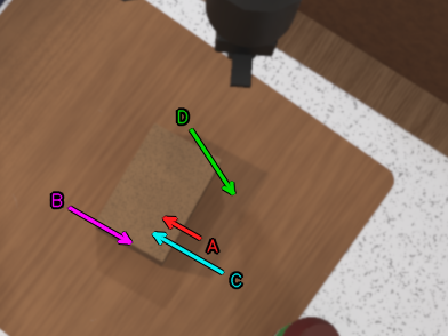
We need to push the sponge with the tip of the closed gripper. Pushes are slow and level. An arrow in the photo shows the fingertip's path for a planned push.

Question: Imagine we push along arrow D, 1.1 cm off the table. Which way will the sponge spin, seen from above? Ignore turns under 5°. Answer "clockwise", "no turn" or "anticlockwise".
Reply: clockwise
